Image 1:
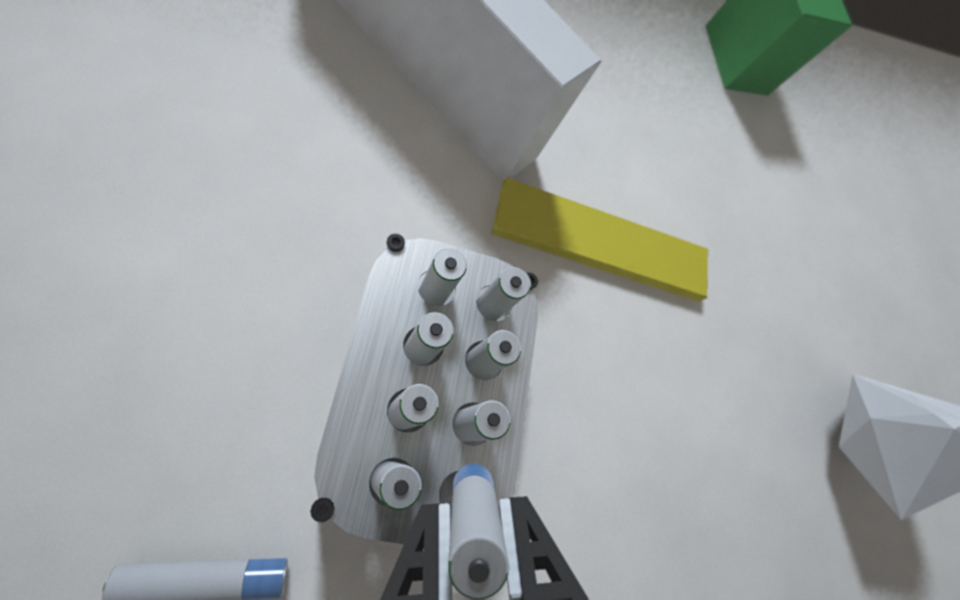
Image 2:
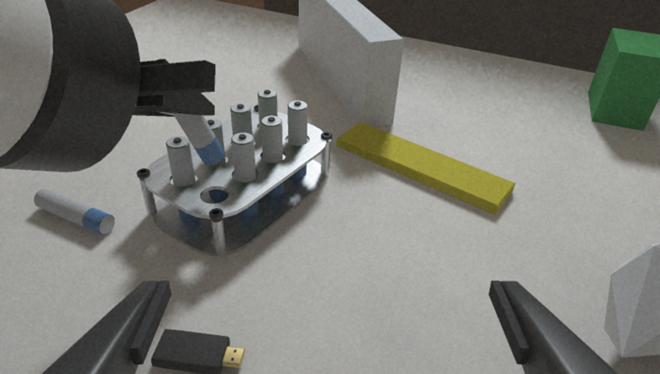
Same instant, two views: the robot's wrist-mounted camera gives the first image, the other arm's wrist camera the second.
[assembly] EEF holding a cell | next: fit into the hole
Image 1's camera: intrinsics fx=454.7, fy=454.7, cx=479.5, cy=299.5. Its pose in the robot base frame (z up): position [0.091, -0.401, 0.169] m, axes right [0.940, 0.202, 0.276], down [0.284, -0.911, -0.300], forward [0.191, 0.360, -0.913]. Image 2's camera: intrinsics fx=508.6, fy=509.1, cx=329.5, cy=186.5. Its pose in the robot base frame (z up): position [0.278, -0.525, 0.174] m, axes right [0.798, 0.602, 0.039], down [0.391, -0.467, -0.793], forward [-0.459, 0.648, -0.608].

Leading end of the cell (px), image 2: [214, 157]
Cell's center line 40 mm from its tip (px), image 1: [478, 557]
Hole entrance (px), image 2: [214, 194]
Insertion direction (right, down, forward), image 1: [-0.28, 0.30, 0.91]
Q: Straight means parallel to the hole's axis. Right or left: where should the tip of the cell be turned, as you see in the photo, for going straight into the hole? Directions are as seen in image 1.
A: left
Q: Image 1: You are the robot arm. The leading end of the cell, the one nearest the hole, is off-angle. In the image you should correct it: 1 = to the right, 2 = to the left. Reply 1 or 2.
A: 2
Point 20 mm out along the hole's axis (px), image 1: [478, 501]
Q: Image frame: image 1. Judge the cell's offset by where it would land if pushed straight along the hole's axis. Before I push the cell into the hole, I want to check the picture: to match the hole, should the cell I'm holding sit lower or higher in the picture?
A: lower
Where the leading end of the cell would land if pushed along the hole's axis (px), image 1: [457, 479]
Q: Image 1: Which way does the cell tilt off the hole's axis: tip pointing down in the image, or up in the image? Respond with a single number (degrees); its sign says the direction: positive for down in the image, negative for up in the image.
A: -14
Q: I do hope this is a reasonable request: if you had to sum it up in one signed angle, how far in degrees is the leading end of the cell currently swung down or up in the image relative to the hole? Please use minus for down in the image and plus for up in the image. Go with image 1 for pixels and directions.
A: +14°
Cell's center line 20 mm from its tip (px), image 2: [193, 123]
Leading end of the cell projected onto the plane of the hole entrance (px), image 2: [217, 189]
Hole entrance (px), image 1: [460, 494]
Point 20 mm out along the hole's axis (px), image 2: [210, 159]
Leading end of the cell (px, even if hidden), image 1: [473, 483]
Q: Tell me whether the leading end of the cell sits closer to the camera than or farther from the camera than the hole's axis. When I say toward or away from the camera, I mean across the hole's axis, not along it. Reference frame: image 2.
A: Farther
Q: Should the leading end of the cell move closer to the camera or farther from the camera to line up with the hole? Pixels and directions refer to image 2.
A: Closer
